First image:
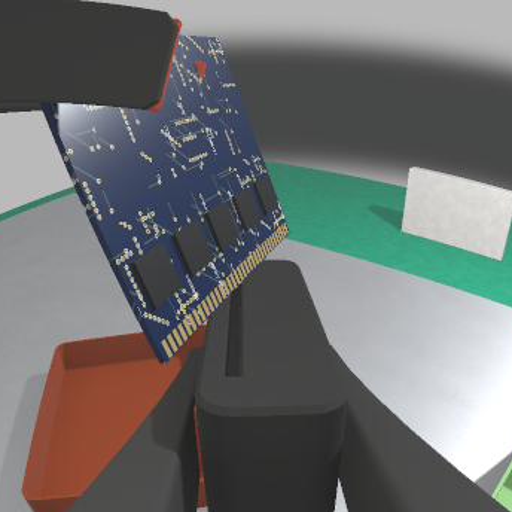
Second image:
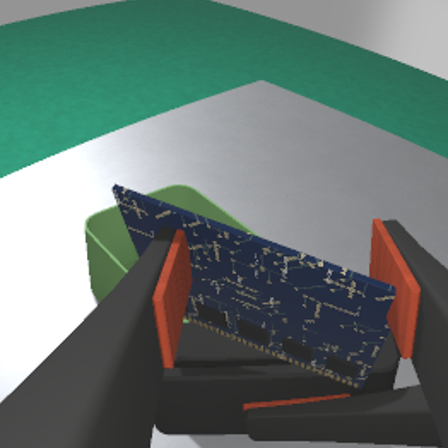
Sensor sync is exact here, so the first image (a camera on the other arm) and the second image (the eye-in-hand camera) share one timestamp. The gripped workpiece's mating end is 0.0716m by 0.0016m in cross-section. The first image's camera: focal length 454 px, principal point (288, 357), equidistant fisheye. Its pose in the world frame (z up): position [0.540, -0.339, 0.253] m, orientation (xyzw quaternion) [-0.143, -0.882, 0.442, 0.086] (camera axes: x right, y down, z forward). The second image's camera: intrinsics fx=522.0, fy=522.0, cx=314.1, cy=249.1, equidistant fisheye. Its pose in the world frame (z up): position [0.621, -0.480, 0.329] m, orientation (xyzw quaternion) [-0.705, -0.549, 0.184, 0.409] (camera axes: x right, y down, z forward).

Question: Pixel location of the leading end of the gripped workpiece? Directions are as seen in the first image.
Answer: (240, 282)

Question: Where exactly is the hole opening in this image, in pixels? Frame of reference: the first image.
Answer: (235, 302)

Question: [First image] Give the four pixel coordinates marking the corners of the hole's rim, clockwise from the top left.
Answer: (233, 263), (241, 263), (239, 373), (224, 374)

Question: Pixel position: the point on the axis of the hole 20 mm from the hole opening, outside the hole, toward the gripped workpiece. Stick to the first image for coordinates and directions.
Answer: (233, 224)

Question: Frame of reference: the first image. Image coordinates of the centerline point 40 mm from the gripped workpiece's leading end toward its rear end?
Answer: (179, 130)

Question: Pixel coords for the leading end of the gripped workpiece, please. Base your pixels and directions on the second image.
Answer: (257, 347)

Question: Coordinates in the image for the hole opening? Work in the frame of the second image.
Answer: (258, 361)

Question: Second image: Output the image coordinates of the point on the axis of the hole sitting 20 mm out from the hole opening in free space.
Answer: (255, 319)

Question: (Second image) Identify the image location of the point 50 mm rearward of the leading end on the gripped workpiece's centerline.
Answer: (250, 270)

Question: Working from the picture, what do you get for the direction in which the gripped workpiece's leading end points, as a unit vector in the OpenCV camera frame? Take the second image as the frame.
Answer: [-0.06, 0.53, 0.84]

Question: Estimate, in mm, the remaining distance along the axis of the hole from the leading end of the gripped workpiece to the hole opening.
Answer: 6 mm

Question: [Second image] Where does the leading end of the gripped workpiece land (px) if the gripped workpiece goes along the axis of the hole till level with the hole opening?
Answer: (258, 358)

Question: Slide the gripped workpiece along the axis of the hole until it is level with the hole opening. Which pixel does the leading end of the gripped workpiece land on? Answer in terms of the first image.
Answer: (240, 303)

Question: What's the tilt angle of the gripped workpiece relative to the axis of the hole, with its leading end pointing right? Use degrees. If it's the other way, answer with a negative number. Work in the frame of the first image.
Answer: 20

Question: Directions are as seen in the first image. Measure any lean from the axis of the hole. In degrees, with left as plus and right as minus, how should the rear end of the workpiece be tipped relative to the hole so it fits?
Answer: -20°

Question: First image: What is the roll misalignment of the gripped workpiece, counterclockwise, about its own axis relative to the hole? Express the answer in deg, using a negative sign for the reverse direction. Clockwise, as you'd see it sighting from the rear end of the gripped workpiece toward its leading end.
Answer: -26

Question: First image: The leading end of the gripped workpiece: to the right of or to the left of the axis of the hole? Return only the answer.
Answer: right

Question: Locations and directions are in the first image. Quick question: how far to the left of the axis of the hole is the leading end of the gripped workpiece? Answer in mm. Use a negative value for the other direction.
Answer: -1

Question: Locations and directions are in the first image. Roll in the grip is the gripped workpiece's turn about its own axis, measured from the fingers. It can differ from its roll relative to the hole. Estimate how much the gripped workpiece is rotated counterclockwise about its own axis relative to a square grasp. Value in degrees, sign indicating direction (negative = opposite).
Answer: -25
